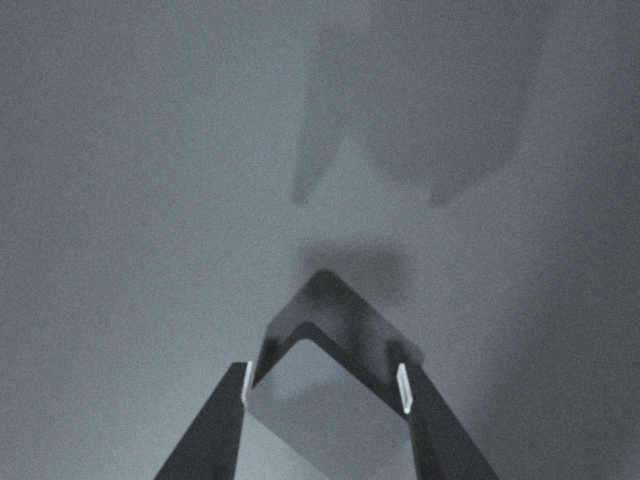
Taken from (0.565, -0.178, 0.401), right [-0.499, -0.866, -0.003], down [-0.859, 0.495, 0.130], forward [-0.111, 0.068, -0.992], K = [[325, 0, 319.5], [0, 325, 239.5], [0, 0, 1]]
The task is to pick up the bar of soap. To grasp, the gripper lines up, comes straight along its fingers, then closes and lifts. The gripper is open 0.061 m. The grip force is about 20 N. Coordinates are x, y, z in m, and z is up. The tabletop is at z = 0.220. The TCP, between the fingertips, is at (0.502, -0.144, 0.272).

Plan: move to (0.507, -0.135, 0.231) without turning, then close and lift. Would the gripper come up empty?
Yes

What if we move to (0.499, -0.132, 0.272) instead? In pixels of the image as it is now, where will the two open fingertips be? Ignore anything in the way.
(232, 387) and (375, 389)

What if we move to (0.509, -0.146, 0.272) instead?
(248, 351) and (394, 353)
